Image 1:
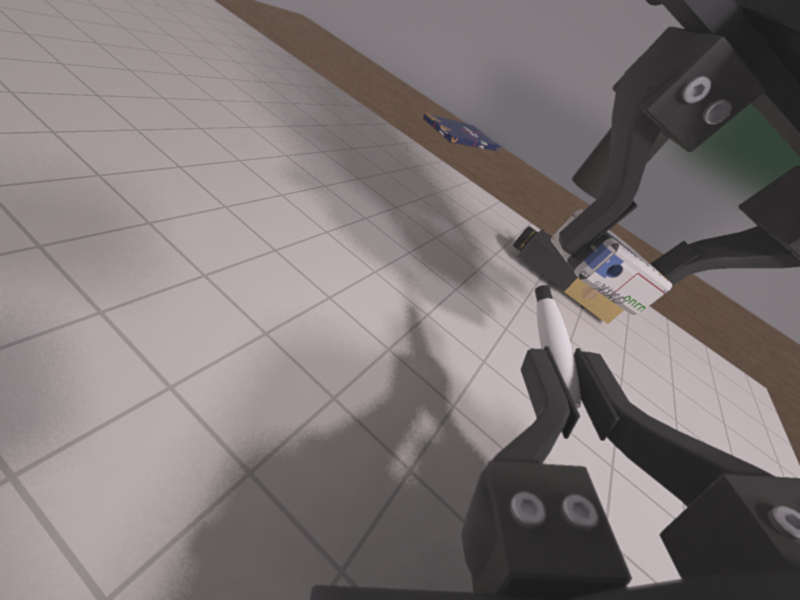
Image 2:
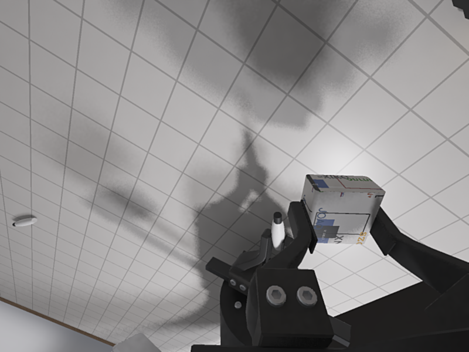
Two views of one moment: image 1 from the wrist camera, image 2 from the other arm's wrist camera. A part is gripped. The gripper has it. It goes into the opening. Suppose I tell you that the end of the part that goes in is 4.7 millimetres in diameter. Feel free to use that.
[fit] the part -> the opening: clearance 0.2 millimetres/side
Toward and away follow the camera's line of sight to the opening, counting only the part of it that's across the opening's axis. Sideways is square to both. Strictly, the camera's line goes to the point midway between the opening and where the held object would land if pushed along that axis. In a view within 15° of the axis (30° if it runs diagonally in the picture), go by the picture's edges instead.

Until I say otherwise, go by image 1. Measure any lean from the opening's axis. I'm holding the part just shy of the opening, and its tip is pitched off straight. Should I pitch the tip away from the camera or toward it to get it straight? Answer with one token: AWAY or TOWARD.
AWAY
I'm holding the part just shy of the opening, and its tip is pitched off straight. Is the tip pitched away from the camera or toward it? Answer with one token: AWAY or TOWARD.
TOWARD
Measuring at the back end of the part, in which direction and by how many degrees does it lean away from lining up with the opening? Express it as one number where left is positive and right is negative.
+14°
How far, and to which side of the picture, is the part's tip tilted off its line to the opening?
14° to the right
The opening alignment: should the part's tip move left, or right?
right
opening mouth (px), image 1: (614, 271)
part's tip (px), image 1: (542, 289)
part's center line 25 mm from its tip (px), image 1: (559, 361)
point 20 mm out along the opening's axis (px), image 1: (649, 309)
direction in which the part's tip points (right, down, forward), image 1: [0.03, -0.82, 0.57]
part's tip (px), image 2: (277, 214)
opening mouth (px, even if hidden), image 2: (313, 235)
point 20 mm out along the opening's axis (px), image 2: (305, 264)
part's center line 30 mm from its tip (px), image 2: (278, 241)
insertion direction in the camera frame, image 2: [0.03, -0.89, -0.46]
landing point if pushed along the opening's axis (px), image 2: (277, 213)
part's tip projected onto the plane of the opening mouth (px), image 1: (541, 287)
